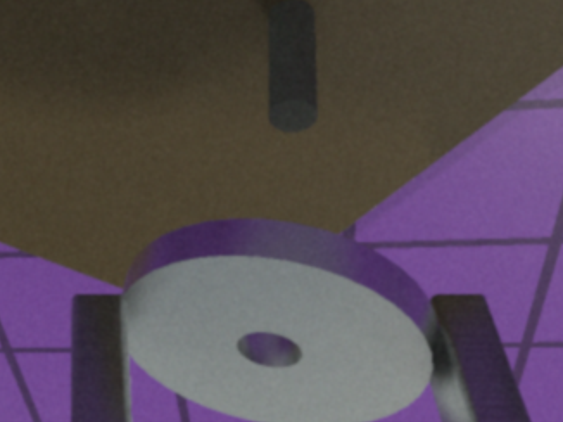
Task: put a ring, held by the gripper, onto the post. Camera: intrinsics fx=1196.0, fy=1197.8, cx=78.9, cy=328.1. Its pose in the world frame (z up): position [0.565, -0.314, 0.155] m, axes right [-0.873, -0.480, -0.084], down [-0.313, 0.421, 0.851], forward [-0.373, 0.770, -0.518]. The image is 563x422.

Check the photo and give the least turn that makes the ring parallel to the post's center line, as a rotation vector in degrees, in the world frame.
[5, -8, 0]
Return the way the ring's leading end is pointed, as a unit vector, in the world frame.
[-0.14, -0.09, -0.99]
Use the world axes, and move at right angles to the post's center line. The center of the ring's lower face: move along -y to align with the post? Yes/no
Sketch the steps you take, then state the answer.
Move right ≈ 2.4 mm, along [-0.80, -0.61, 0.00]
Move to the far side ≈ -10.5 mm, along [-0.61, 0.80, 0.00]
y: 2.4 × -0.61 + -10.5 × 0.8 = -9.9 mm
So: yes
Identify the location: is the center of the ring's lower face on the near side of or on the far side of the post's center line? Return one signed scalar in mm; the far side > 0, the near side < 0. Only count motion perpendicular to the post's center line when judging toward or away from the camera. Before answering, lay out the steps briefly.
Leading end at (276, 313), post at (292, 116)
Gap along the axis ≈ 25.6 mm
Pushed straight on, it lands at (276, 165)
Its miss has a component of 48.2 px to the far side
Scale that way ≈ 4.61 px/mm
Offset = 48.2 / 4.61 = 10.5 mm
So: 10.5
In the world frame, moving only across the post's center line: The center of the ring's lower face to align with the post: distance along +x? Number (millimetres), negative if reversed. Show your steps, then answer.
Move right ≈ 2.4 mm, along [-0.80, -0.61, 0.00]
Move to the far side ≈ -10.5 mm, along [-0.61, 0.80, 0.00]
x: 2.4 × -0.8 + -10.5 × -0.61 = 4.5 mm
So: 4.5
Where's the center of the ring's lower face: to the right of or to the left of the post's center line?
left
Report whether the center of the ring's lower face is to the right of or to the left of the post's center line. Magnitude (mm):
2.4 mm left
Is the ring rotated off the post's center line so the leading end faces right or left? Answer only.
right
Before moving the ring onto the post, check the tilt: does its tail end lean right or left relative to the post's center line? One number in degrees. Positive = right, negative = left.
-9
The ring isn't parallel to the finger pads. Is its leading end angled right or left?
right
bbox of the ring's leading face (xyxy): [127, 217, 436, 392]
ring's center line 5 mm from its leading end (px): (270, 344)
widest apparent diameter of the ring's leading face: 314 px
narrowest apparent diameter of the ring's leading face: 168 px
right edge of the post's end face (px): (317, 115)
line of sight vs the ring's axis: 57°
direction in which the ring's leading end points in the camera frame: [0.25, -0.83, 0.49]
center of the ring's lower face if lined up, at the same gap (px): (294, 268)
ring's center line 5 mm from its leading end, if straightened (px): (276, 344)
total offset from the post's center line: 10.7 mm
